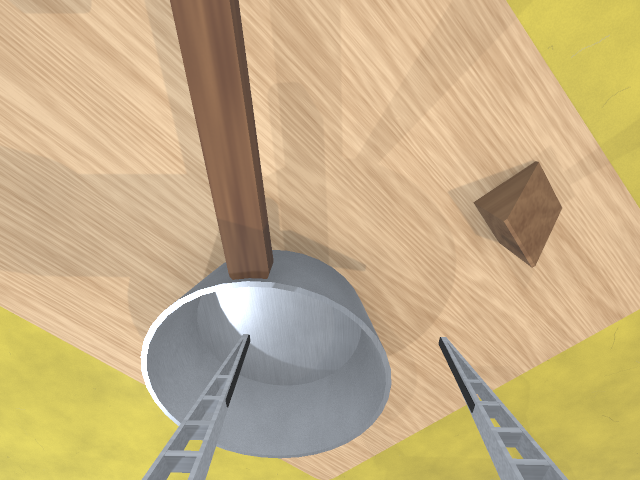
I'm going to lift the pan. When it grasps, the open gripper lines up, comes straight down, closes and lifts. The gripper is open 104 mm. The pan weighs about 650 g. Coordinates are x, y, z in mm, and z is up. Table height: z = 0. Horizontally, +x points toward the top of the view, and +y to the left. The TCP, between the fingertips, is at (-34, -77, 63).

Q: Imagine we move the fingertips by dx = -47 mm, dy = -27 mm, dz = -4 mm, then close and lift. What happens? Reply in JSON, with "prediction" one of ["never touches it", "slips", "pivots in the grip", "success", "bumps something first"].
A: {"prediction": "never touches it"}

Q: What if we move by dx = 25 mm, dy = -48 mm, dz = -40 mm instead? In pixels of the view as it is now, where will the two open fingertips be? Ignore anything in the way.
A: (335, 264) and (498, 265)

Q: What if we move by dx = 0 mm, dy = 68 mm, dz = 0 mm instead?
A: (129, 335) and (315, 338)
